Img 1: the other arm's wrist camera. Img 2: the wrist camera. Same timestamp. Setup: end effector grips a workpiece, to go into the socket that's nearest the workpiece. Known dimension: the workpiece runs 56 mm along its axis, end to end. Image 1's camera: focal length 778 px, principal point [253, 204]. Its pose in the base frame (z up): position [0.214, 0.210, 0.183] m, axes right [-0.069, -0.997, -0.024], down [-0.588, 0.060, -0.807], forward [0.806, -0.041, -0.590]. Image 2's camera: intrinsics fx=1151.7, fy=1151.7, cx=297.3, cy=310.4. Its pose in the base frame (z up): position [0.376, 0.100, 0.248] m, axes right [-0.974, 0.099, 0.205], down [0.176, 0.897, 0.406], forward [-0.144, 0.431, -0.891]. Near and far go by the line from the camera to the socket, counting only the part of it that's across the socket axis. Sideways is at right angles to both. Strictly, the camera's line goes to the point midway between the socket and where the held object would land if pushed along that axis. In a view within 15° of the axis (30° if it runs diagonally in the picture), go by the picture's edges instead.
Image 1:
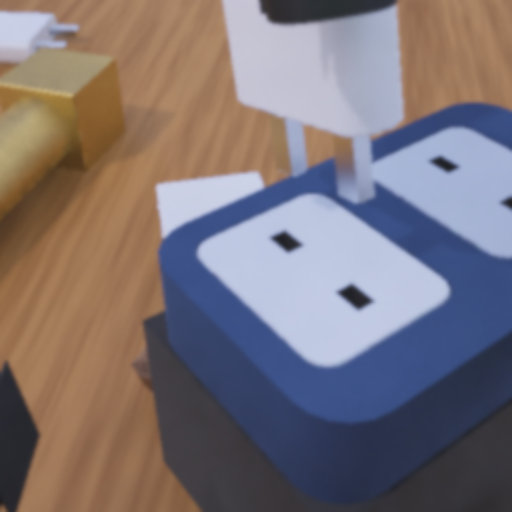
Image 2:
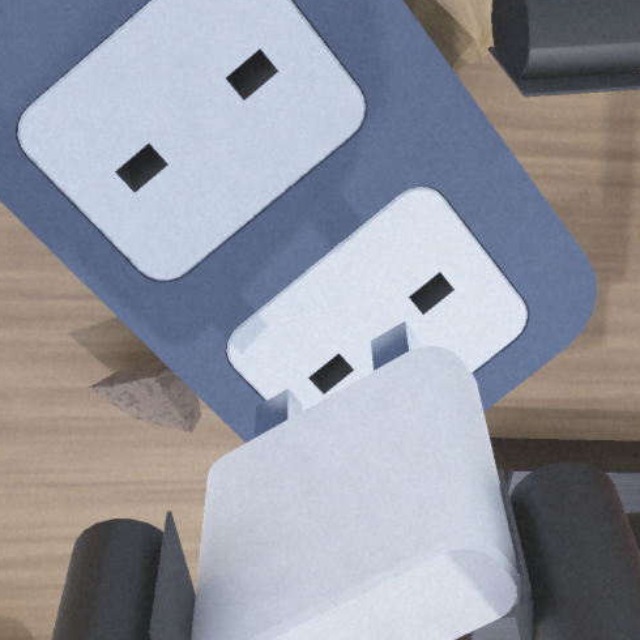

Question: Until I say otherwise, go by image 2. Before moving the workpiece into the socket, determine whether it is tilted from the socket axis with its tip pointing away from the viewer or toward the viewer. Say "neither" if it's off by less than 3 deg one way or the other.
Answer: neither
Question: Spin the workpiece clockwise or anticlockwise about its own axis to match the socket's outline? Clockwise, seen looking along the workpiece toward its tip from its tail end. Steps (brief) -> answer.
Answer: Across its tip, its midline runs from [263, 412] to [411, 328]
Matched to the socket, that would run from [265, 415] to [409, 325]
So it's rolled about 2° clockwise
Final answer: Anticlockwise
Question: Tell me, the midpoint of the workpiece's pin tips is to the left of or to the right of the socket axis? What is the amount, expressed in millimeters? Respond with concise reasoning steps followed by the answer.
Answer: Tip at [335, 371], socket at [381, 333]
Gap along the axis ≈ 13.3 mm
Pushed straight in, it lands at [317, 335]
Its miss has a component of 56.3 px to the left
Scale that way ≈ 5.89 px/mm
Offset = 56.3 / 5.89 = 9.6 mm
Final answer: Left, 9.6 mm
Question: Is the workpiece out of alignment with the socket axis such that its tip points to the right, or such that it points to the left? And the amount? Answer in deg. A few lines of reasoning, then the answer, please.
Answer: Tip at [335, 371]
50 mm back along its center line: [347, 605]
If it were straight, that would be at [433, 560]
The difference has a component of 98.1 px to the left
At about 8.28 px/mm, that's 98.1 / 8.28 = 11.8 mm
Its tail end leans asin(11.8 / 50) = 14° that way, so its tip points to the right
Final answer: Right, 14 deg
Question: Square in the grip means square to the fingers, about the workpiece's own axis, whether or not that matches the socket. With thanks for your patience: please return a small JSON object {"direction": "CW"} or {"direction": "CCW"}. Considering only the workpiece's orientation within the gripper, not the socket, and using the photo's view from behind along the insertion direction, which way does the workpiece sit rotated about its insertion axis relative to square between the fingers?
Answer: {"direction": "CCW"}
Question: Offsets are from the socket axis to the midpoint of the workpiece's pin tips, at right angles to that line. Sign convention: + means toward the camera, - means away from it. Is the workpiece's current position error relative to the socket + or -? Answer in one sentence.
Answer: The error is +.
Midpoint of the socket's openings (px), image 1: [319, 267]
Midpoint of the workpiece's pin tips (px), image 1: [322, 183]
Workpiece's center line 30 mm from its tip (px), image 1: [306, 41]
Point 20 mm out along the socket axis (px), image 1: [321, 188]
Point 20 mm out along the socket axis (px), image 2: [415, 388]
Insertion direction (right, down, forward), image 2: [-0.20, -0.41, 0.89]
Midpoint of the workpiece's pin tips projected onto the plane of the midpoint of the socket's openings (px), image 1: [320, 234]
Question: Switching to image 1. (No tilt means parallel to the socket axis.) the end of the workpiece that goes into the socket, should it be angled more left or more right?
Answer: left
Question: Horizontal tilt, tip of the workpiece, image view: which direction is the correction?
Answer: Left
